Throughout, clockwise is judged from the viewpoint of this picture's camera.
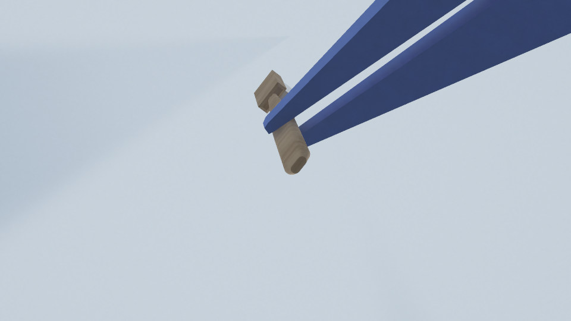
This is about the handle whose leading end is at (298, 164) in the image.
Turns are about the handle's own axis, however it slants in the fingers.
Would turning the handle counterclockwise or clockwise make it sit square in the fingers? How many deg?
clockwise, 17°
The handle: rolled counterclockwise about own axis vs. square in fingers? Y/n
yes
